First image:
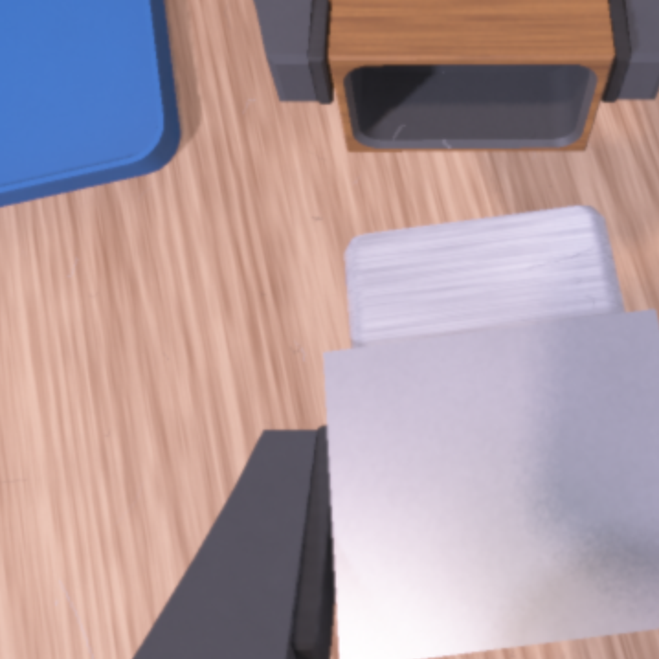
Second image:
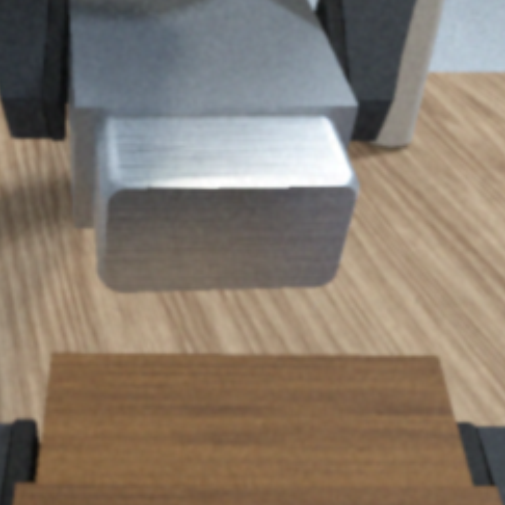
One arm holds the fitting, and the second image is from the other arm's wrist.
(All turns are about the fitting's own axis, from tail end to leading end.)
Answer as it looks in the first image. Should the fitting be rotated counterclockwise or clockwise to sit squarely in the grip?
clockwise

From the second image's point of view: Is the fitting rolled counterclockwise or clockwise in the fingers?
clockwise

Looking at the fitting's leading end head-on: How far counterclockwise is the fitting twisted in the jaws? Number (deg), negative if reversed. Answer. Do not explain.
-4

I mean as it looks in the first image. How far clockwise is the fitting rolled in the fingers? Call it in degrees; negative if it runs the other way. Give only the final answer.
-4

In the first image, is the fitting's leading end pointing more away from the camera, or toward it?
away

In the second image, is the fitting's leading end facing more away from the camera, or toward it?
toward
